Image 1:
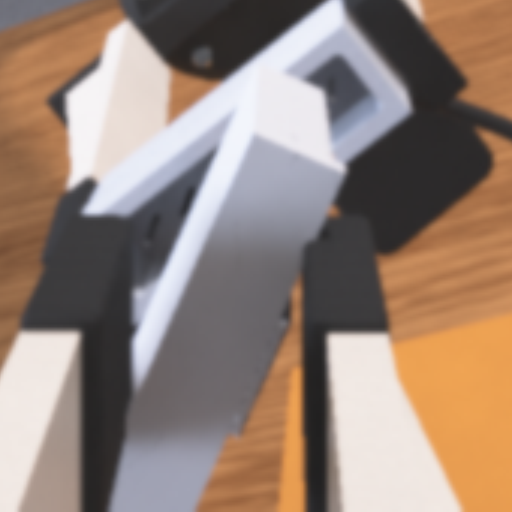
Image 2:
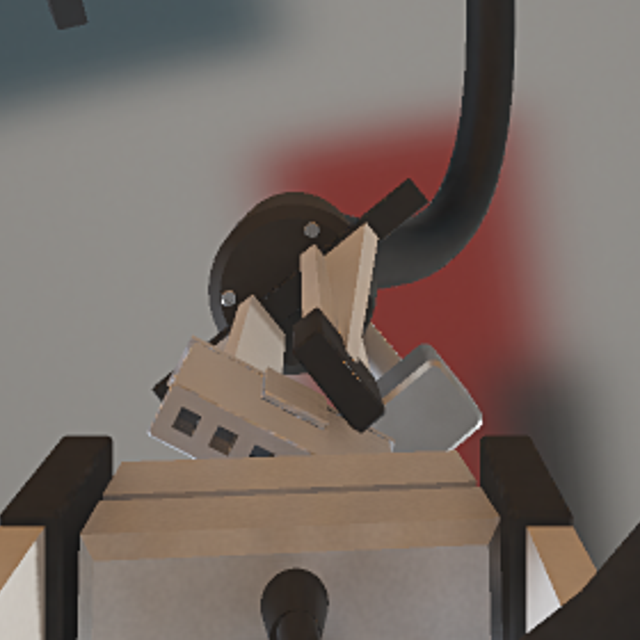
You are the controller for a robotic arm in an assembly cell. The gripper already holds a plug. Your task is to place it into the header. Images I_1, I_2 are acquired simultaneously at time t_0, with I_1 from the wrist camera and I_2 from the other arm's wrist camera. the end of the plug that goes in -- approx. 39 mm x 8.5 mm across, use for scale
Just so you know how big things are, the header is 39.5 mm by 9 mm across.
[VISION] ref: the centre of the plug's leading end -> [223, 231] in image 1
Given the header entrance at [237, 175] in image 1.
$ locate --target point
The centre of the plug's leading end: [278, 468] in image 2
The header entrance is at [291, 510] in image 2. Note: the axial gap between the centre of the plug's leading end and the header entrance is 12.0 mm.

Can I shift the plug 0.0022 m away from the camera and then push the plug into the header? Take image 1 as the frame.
Not yet. That move goes the wrong way. Tilt the plug's tail end 3.0° left, pivoting on its leading end. Twist it 27.8° clockwise, as seen from its tail end. Shift the plug 0.0022 m towards the camera. Then guide it straight in.
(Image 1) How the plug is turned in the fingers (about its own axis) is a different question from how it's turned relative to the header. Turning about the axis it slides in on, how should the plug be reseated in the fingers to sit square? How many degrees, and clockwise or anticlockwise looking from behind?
23.7 degrees anticlockwise
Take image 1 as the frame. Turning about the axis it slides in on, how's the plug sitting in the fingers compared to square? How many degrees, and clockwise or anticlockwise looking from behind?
23.7 degrees clockwise
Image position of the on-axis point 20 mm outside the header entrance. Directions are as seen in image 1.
[221, 242]
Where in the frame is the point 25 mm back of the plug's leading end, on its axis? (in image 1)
[208, 351]
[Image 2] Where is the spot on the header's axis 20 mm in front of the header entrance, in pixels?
[290, 459]
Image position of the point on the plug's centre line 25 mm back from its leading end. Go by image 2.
[281, 411]
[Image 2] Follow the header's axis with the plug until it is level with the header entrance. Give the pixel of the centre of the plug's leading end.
[277, 500]
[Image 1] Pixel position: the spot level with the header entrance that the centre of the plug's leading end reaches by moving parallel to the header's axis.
[232, 192]
